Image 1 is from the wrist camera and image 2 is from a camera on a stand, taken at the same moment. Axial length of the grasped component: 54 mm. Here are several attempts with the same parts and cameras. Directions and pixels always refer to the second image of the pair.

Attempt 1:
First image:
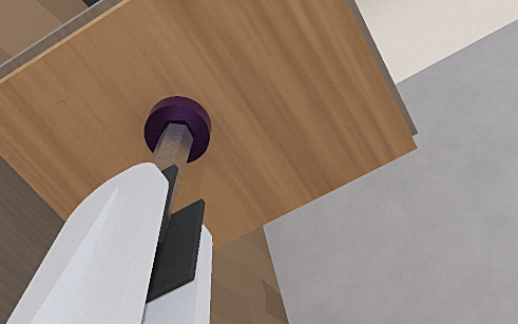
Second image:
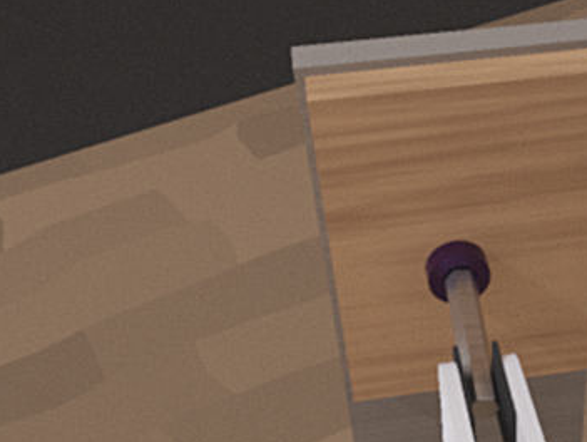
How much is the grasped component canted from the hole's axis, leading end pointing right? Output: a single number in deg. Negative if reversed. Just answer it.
2
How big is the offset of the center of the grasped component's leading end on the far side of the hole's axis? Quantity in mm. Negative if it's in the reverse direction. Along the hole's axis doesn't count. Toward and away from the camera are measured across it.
-0.1
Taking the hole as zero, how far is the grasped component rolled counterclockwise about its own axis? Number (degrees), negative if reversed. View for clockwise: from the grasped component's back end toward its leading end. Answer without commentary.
-8
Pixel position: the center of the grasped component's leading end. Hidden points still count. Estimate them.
(460, 279)

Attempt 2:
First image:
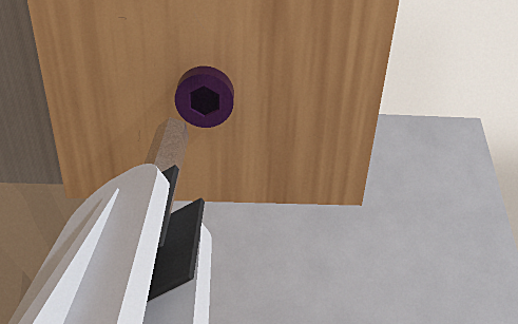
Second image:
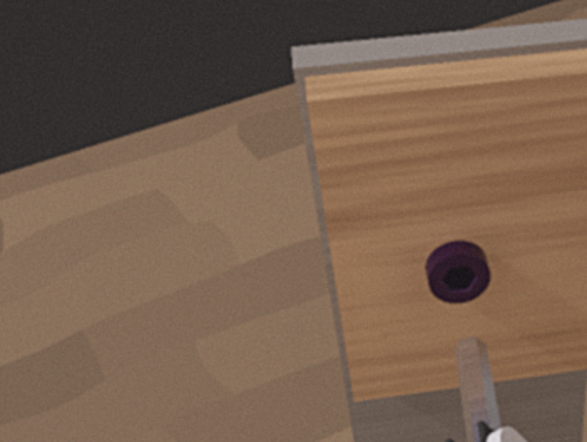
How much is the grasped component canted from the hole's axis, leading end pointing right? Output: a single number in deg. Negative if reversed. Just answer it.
3
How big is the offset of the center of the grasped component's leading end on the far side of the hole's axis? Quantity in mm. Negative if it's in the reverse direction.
7.1
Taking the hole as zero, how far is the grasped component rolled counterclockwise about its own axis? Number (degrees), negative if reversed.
11
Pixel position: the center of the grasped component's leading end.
(470, 346)
